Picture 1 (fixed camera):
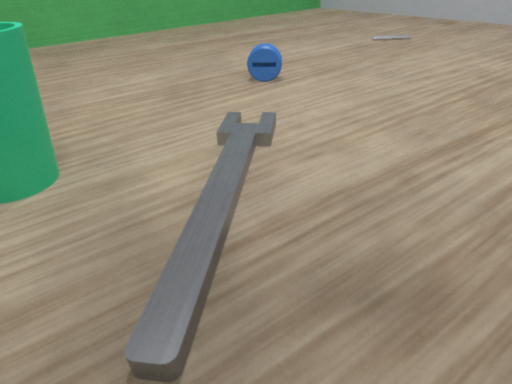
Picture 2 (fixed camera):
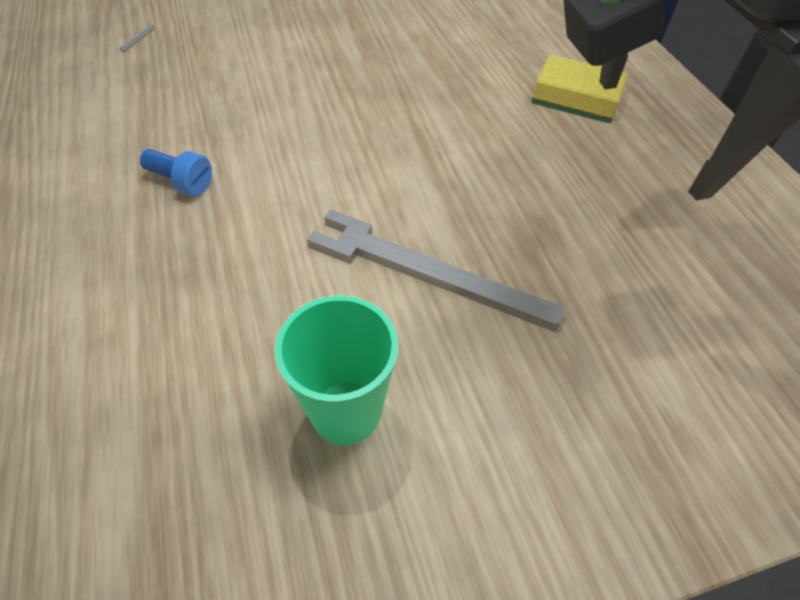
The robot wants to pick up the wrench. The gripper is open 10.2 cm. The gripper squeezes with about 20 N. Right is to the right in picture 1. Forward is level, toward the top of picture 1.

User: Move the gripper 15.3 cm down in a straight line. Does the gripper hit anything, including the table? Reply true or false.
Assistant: true
